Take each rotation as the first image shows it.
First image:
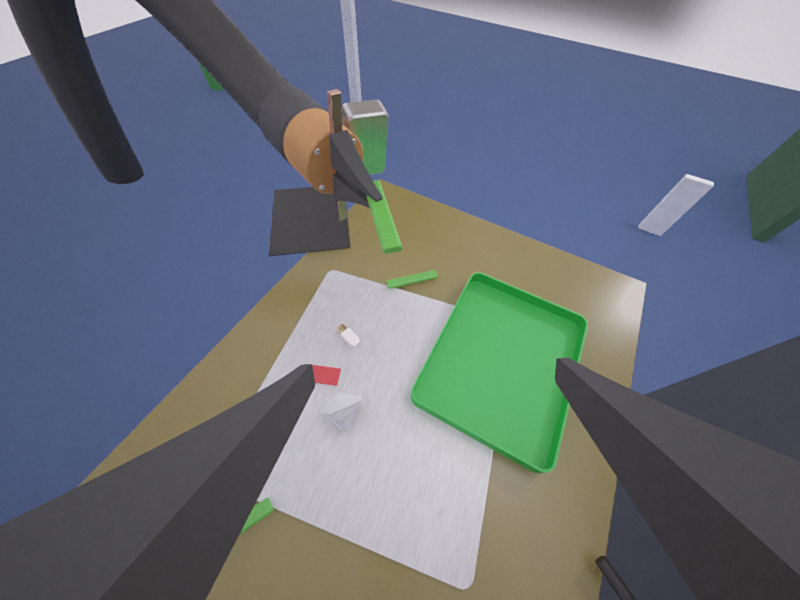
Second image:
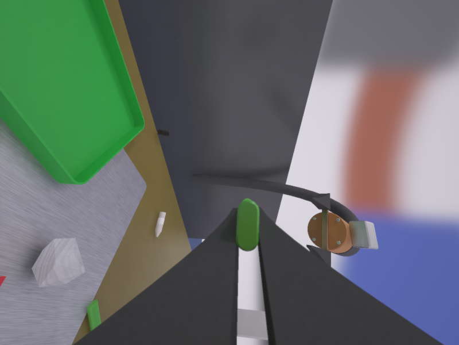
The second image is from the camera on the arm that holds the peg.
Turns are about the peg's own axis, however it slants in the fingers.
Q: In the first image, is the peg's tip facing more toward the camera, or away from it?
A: toward
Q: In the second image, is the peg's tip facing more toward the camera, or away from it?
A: away
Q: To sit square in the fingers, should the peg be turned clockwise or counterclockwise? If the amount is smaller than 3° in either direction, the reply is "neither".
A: clockwise
